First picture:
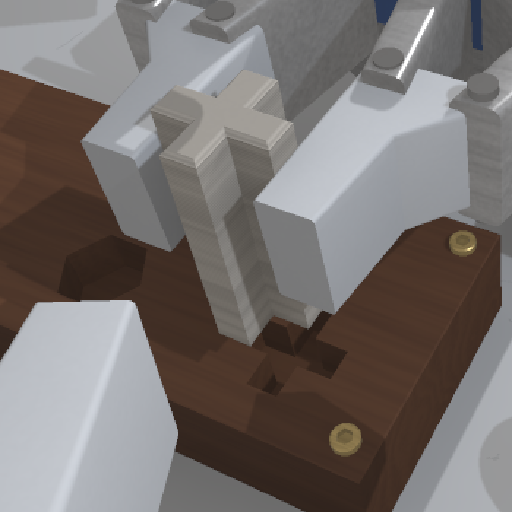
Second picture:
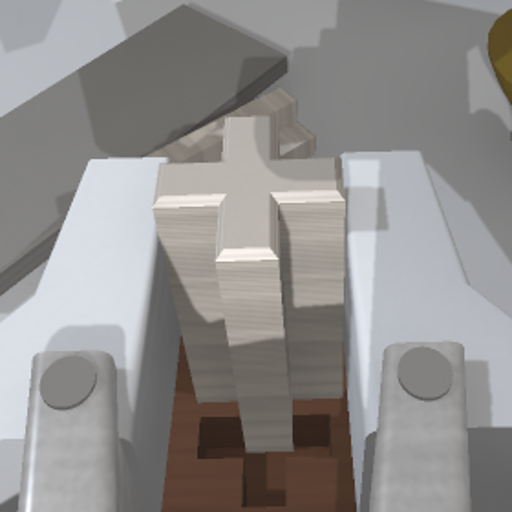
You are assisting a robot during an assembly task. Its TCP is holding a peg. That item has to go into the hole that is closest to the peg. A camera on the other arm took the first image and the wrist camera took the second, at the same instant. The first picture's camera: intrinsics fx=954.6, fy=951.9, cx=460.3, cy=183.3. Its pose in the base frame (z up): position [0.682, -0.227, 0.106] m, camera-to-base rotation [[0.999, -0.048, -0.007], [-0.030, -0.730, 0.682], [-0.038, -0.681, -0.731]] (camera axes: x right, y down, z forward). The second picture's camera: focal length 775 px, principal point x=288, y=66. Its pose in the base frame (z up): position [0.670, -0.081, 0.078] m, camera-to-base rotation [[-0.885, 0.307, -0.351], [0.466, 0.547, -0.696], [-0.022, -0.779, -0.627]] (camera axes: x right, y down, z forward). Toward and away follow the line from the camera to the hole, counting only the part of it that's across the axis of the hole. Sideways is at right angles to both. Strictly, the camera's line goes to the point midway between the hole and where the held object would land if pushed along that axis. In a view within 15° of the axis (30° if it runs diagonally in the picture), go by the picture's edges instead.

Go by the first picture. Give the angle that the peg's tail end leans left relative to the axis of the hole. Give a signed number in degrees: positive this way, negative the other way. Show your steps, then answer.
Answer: Leading end at x=268, y=298
30 mm back along its center line: x=235, y=172
If it were straight, that would be at x=230, y=174
The difference has a component of 5.9 px right
At about 7.16 px/mm, that's 5.9 / 7.16 = 0.8 mm
Its tail end leans asin(0.8 / 30) = 2° that way, so its leading end points left
=> -2

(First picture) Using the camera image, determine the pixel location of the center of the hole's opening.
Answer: x=291, y=346

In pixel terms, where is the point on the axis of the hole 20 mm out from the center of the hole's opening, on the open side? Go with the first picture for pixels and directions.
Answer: x=270, y=277

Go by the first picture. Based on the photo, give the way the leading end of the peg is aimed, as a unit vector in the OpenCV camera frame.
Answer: [0.01, 0.69, 0.72]

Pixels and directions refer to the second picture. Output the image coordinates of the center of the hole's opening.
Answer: x=264, y=436

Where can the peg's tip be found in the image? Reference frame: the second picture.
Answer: x=270, y=382

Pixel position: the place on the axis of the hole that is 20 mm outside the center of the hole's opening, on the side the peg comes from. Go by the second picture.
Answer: x=258, y=362

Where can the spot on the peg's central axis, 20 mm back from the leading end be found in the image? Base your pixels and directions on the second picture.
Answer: x=261, y=298

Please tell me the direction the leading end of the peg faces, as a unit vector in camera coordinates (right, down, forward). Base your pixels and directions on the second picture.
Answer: [0.04, 0.76, 0.64]

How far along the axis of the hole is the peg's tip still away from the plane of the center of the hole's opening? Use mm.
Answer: 14.1 mm

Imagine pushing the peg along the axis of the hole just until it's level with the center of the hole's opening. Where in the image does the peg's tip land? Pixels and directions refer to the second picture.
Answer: x=273, y=432

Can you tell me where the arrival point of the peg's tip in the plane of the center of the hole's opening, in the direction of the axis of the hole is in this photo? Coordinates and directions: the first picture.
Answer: x=283, y=345

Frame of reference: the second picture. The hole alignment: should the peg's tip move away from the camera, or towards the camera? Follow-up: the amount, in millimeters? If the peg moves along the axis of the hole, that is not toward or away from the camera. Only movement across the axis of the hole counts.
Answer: 0.4 mm towards
